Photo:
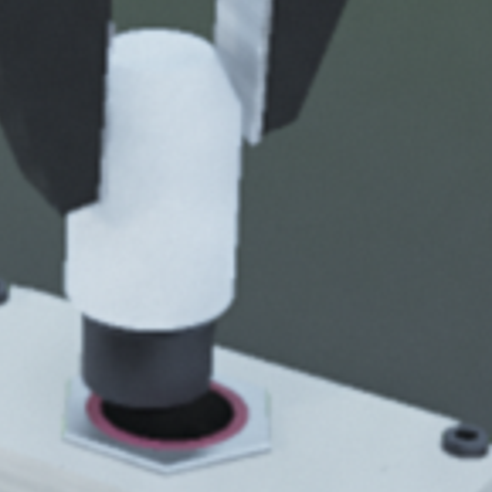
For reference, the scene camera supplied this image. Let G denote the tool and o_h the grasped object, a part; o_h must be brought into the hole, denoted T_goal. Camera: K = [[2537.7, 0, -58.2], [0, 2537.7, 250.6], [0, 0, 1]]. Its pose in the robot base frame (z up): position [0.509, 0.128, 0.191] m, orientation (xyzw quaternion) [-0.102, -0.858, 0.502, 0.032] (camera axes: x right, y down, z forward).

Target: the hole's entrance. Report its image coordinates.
(167, 409)

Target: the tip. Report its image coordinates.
(145, 392)

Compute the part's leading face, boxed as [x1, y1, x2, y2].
[99, 369, 191, 415]

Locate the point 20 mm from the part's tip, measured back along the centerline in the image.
(150, 245)

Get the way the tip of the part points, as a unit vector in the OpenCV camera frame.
[0.01, 0.90, 0.44]

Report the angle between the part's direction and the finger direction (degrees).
17

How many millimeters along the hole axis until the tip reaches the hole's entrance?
0.3 mm

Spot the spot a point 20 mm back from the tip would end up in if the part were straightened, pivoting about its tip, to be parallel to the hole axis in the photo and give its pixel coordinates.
(153, 244)

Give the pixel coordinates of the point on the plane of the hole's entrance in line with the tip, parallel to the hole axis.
(145, 394)

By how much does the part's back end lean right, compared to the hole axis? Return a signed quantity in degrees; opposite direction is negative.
-1

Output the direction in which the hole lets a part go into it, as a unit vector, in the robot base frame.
[0.07, 0.07, -1.00]

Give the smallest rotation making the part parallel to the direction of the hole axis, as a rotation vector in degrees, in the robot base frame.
[1, -1, 0]

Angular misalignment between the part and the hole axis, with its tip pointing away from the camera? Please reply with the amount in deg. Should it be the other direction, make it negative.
1

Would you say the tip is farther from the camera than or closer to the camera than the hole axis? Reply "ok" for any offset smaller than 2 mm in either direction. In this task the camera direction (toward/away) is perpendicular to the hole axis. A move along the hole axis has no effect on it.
Farther

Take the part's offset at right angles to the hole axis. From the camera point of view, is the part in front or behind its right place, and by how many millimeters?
Behind, 3.7 mm

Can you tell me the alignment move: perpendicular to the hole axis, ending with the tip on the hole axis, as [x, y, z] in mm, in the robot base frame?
[-1.5, 4.3, 0.2]

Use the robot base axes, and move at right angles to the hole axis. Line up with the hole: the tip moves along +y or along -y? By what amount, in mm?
4.3 mm +y

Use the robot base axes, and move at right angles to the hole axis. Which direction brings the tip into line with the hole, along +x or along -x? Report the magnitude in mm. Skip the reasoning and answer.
1.5 mm -x
